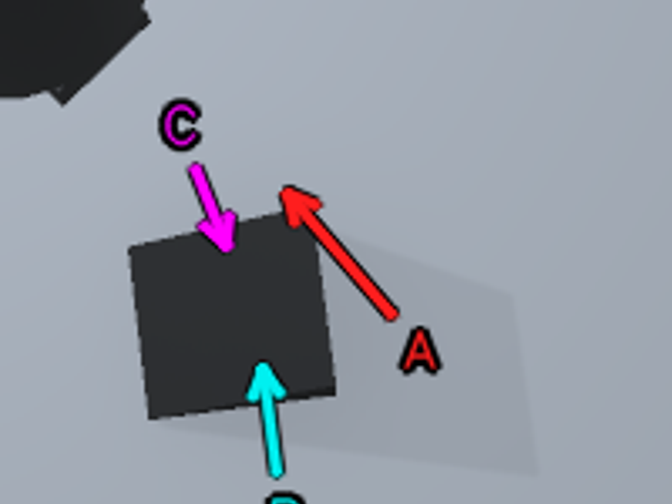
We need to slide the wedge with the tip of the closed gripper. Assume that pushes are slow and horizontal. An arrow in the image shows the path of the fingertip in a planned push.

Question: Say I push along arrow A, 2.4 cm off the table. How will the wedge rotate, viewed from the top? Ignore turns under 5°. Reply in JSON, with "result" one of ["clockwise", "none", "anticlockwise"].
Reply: {"result": "anticlockwise"}
